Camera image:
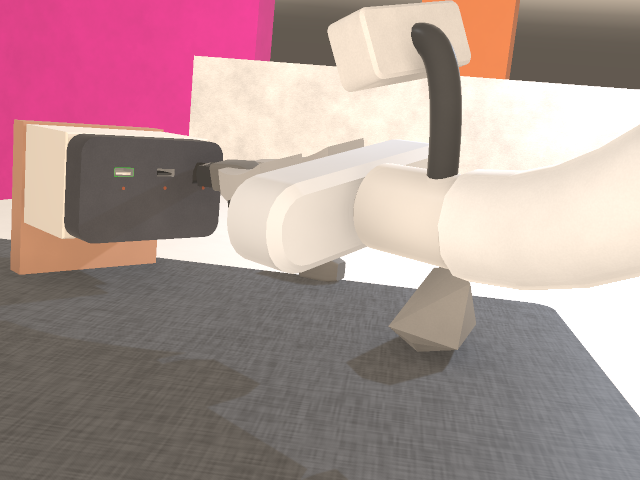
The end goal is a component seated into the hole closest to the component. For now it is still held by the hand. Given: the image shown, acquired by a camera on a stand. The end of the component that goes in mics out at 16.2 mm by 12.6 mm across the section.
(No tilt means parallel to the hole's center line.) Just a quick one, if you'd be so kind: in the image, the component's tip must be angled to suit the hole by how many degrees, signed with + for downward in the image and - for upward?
-4.9°
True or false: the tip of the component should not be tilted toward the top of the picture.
False
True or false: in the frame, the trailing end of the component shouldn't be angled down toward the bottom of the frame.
False
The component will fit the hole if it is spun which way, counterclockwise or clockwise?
clockwise
